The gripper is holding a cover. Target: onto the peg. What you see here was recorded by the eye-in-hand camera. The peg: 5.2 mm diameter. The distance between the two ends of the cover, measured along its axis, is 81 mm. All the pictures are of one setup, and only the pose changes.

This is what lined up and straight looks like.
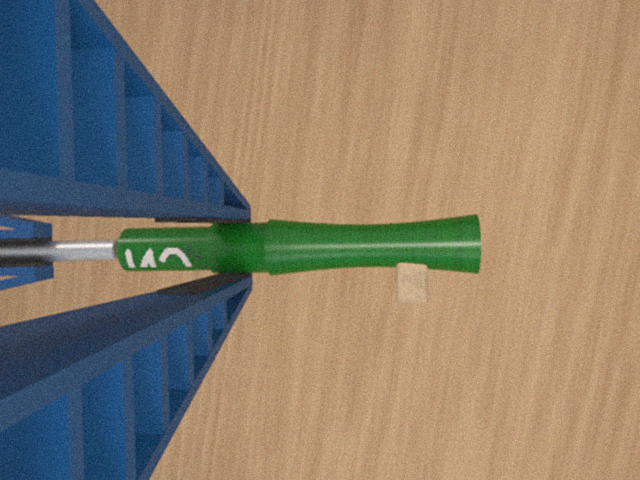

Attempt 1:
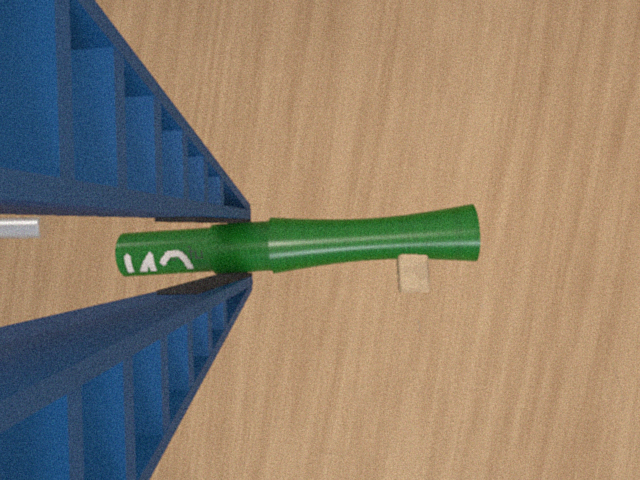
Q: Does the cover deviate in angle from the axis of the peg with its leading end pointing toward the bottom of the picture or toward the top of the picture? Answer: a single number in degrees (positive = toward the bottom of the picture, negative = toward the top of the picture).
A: 3

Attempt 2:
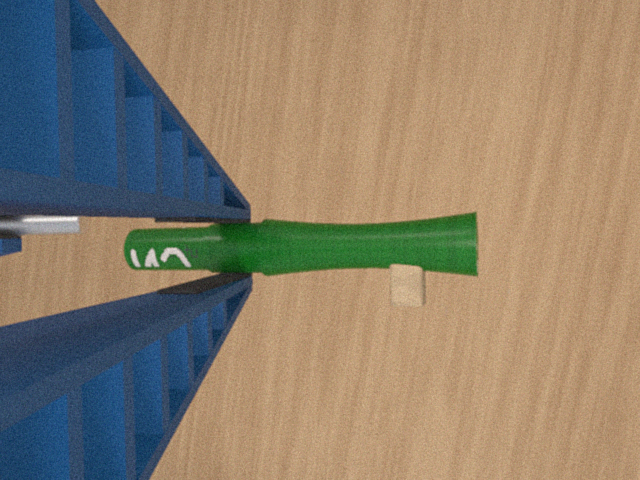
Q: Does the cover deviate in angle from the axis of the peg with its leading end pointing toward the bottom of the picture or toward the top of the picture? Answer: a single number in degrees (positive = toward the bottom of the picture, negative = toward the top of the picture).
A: 0

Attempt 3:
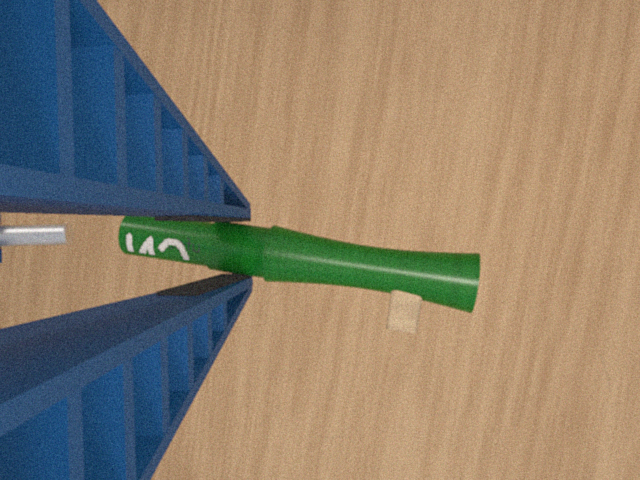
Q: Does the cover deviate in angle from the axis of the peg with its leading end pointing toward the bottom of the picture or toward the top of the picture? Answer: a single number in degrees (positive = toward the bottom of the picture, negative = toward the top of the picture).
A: -9

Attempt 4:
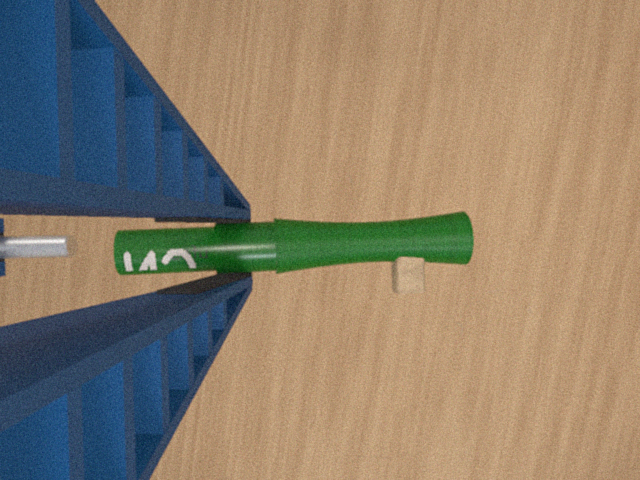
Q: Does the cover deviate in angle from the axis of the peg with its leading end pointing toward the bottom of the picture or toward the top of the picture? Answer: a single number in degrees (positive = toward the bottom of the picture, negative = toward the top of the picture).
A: 1
